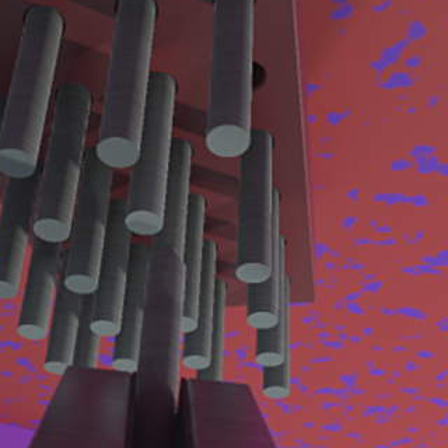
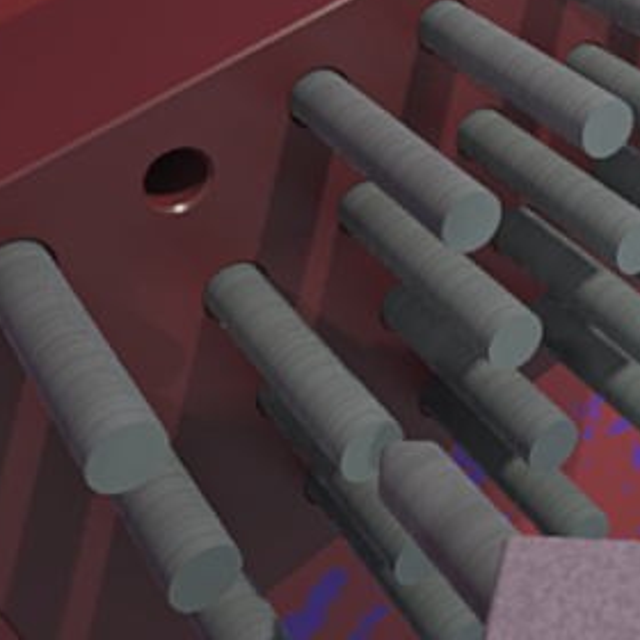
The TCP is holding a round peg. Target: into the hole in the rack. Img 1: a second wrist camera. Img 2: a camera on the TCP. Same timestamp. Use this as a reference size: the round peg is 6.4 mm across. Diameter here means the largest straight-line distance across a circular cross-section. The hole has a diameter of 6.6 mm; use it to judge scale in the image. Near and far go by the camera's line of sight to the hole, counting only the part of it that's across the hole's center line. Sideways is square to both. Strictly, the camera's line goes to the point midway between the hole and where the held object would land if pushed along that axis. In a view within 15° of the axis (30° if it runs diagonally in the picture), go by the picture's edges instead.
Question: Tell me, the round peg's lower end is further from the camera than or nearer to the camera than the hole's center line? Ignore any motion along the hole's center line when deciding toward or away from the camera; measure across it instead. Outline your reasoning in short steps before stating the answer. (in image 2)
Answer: Image 2: leading end at (389, 449), hole at (178, 179)
Image 1: leading end at (168, 248), hole at (246, 76)
Let g be the gap along the axis, d the offset away from image 2's camera, and s the offset to the right in image 2
s ≈ -1.8 mm
In image 2 it looks 30.8 mm out along the axis: 0.55 g + 0.84 d + 0.01 s = 30.8
In image 1 it looks -12.1 mm across the axis (right is positive): -0.95 d + 0.32 s = -12.1
Solving: g = 37.5 mm, d = 12.1 mm
Answer: further
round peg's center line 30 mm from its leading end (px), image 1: (154, 411)
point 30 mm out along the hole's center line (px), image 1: (242, 204)
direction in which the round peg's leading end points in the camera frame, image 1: [0.07, -0.89, 0.45]
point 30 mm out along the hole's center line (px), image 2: (302, 317)
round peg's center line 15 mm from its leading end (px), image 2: (478, 551)
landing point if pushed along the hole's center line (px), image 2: (224, 260)
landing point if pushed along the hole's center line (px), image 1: (181, 86)
